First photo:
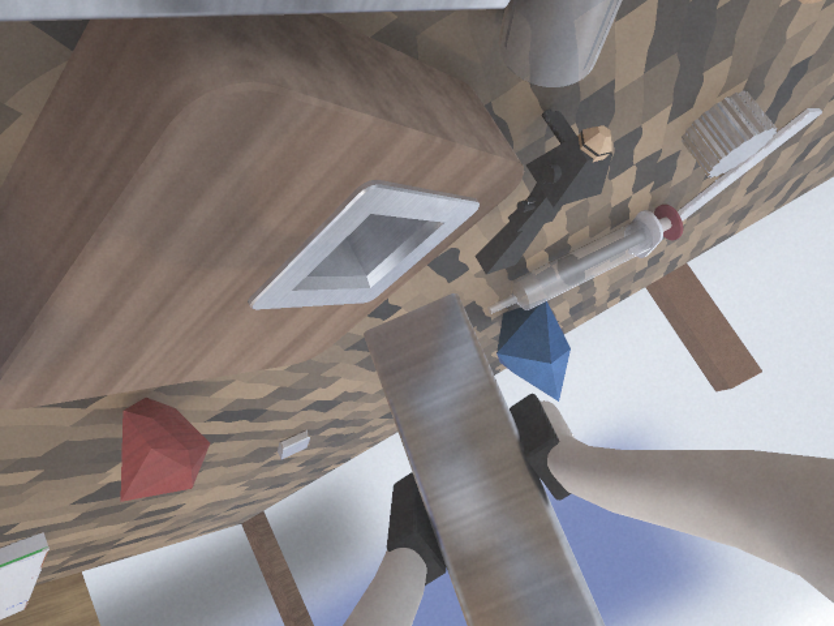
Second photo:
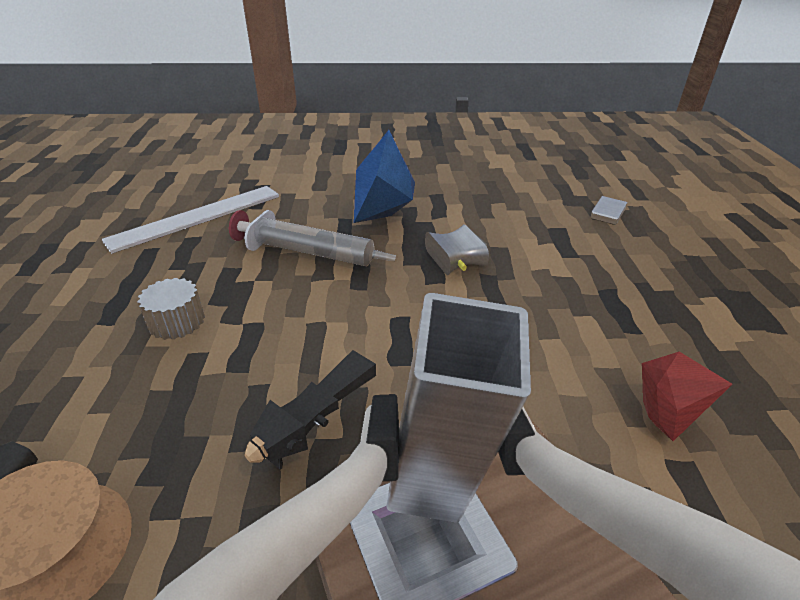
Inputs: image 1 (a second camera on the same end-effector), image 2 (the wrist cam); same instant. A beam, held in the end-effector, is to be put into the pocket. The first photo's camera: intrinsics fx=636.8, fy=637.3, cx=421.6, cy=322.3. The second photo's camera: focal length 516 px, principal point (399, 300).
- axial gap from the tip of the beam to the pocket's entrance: 17 mm
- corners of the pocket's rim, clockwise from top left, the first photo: (304, 284), (370, 221), (433, 227), (370, 283)
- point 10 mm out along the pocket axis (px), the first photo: (393, 296)
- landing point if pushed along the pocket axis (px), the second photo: (424, 513)
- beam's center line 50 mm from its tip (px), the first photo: (518, 575)

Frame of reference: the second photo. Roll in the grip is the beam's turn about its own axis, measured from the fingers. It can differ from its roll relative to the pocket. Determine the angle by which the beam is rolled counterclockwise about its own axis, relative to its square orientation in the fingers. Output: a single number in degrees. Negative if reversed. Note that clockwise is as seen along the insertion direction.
-9

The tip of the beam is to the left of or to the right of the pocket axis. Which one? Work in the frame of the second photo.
left

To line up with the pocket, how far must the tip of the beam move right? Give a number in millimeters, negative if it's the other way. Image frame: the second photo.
1
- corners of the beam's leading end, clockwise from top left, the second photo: (396, 440), (465, 451), (461, 523), (385, 510)
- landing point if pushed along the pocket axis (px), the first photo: (381, 261)

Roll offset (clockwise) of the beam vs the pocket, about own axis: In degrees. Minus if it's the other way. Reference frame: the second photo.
31
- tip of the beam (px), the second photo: (427, 479)
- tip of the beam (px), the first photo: (420, 330)
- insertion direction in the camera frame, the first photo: [-0.47, -0.85, 0.26]

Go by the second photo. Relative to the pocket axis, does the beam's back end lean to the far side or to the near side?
near side
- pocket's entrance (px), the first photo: (370, 255)

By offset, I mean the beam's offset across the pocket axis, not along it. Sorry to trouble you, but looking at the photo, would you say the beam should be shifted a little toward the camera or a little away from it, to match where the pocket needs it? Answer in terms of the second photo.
toward

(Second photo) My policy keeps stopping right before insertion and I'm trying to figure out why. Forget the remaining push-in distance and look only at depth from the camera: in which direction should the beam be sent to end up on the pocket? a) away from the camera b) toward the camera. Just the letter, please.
b
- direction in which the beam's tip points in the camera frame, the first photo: [-0.34, -0.84, 0.42]

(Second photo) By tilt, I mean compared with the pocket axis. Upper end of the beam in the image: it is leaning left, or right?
right

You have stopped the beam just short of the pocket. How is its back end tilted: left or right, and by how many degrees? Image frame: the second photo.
Right, 6°
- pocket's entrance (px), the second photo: (427, 532)

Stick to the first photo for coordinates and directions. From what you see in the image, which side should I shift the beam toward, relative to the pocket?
The left

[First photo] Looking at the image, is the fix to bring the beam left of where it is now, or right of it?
The fix is to bring it left.

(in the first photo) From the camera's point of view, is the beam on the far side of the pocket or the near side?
The far side

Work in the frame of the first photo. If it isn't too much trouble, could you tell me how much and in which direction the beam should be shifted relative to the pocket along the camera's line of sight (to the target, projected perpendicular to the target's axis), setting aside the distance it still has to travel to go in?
6 mm toward the camera
